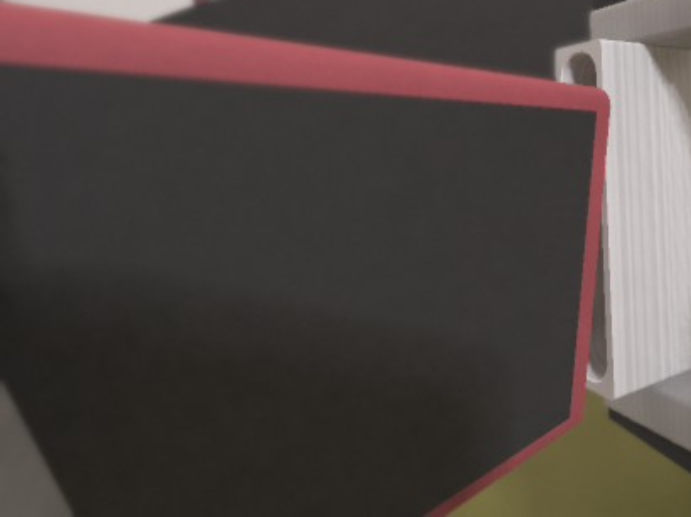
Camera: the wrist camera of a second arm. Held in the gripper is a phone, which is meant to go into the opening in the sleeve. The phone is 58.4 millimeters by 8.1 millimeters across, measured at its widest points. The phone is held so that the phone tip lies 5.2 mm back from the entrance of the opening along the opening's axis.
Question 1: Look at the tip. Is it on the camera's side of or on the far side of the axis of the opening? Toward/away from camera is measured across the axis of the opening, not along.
Camera's side
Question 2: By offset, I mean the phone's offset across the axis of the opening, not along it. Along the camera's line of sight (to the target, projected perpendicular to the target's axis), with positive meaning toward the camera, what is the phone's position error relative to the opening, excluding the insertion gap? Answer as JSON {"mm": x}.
{"mm": 3.8}
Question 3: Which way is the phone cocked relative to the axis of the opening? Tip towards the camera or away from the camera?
Away
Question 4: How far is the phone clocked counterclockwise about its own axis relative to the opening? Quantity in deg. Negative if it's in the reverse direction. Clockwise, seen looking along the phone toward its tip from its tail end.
-7
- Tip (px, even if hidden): [579, 254]
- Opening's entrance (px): [582, 213]
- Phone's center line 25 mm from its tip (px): [479, 282]
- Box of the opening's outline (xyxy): [562, 53, 605, 379]
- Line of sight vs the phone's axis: 35°
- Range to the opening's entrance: 10.7 cm
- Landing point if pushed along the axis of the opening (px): [602, 250]
